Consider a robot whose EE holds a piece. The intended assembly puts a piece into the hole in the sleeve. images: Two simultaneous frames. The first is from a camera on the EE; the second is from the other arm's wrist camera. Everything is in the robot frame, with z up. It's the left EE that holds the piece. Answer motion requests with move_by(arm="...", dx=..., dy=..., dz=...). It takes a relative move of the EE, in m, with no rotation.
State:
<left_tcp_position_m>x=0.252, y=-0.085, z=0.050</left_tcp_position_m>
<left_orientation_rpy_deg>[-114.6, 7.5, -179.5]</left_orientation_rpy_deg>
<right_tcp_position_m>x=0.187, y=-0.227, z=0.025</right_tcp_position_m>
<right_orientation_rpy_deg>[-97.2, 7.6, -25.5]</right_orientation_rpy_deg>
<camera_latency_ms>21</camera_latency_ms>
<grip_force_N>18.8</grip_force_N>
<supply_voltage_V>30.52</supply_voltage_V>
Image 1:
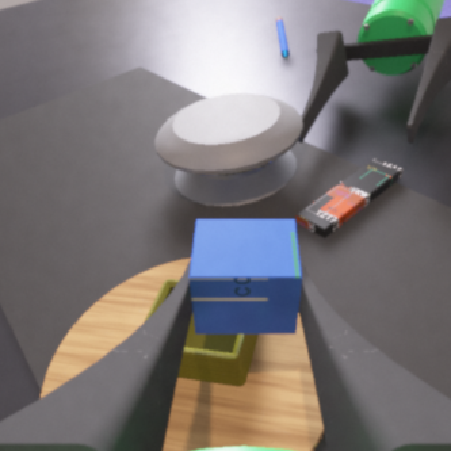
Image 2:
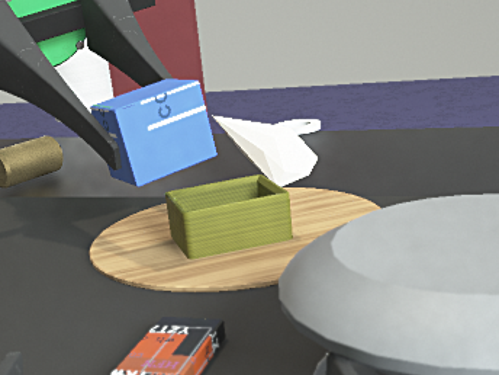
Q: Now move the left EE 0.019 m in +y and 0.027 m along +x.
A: move_by(arm="left", dx=0.027, dy=0.019, dz=0.000)
